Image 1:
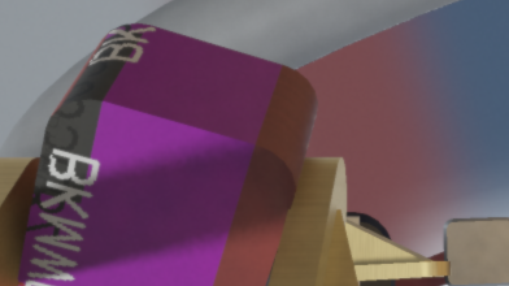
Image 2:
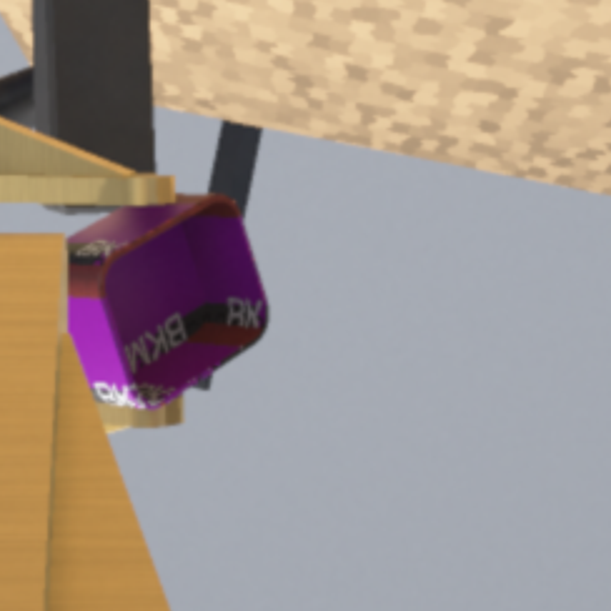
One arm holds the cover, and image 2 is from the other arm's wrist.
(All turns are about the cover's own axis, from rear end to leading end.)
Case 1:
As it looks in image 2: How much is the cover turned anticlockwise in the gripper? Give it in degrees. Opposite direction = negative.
20
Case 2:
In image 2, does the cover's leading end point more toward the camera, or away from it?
toward
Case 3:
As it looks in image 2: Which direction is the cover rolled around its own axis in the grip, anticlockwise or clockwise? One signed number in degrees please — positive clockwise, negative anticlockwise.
-20
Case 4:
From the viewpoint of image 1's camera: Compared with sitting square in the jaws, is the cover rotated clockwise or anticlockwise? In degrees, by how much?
20° clockwise
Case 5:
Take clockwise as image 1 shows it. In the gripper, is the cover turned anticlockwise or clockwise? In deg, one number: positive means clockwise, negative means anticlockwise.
20
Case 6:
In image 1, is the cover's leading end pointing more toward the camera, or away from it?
away
